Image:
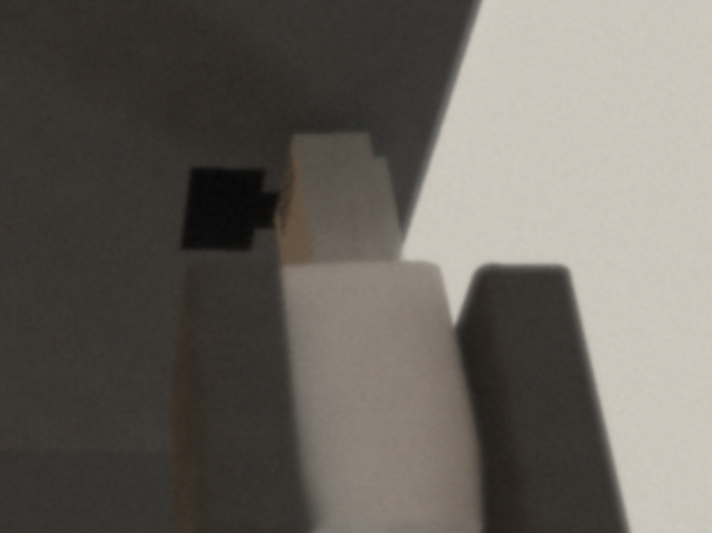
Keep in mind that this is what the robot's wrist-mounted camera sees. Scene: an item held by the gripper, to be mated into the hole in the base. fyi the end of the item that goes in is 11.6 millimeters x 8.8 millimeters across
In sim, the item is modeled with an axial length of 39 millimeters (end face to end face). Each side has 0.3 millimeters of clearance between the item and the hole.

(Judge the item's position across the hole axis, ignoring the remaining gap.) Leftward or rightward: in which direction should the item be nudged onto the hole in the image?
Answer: Leftward
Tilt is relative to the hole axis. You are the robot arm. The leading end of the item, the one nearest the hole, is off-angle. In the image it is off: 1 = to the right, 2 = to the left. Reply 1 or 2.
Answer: 2
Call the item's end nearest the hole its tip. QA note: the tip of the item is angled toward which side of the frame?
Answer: Left
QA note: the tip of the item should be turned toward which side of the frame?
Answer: Right
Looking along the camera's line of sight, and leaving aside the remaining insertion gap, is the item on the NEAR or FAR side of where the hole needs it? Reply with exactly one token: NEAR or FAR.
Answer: NEAR
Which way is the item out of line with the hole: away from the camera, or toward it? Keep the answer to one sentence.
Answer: It is out of line toward the camera.
